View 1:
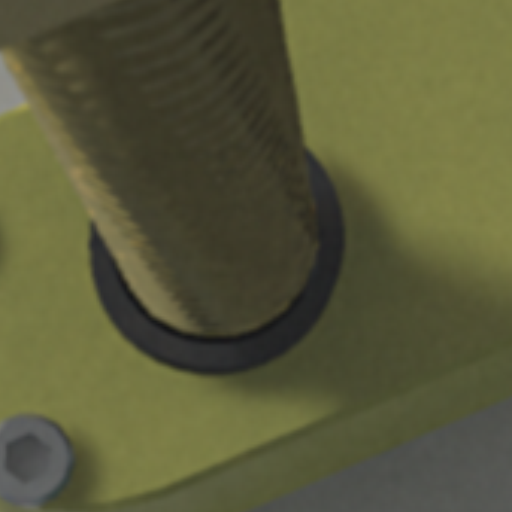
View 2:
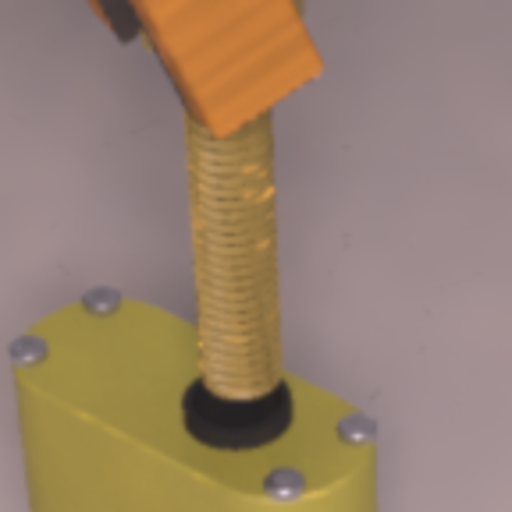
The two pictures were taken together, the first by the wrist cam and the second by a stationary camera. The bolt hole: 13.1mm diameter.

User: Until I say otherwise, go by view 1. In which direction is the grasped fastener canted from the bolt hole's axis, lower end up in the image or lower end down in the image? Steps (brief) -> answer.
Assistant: Lower end at [220, 241]
30 mm back along its center line: [160, 73]
If it were straight, that would be at [244, 100]
The difference has a component of 30.5 px up in the image
At about 21.95 px/mm, that's 30.5 / 21.95 = 1.4 mm
Its top leans asin(1.4 / 30) = 3° that way, so its lower end points down in the image
Answer: Down
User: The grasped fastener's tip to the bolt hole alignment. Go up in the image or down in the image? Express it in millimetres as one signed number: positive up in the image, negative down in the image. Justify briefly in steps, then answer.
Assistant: Lower end at [220, 241], bolt hole at [216, 239]
Gap along the axis ≈ 4.4 mm
Pushed straight in, it lands at [217, 256]
Its miss has a component of 16.9 px down in the image
Scale that way ≈ 16.16 px/mm
Offset = 16.9 / 16.16 = 1.0 mm
Answer: 1.0
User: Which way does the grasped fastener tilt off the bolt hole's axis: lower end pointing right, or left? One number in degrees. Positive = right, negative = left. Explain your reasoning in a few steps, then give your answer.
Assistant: Lower end at [220, 241]
30 mm back along its center line: [160, 73]
If it were straight, that would be at [244, 100]
The difference has a component of 83.8 px left
At about 21.95 px/mm, that's 83.8 / 21.95 = 3.8 mm
Its top leans asin(3.8 / 30) = 7° that way, so its lower end points right
Answer: 7
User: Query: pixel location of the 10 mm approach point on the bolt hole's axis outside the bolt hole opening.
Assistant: [222, 201]
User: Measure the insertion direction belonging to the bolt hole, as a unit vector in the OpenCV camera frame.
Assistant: [0.07, 0.01, 1.00]
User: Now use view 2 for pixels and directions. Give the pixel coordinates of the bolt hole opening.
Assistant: [236, 399]
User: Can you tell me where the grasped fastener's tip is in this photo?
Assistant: [241, 372]
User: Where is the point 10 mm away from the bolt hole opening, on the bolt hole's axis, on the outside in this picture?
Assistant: [233, 343]
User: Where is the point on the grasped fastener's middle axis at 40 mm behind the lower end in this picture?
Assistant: [230, 161]
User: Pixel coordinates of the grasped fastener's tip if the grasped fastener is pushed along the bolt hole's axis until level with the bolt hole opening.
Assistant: [243, 397]
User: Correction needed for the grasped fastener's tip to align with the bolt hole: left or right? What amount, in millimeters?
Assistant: Left, 0.9 mm
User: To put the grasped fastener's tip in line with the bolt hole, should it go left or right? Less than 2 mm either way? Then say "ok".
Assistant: ok
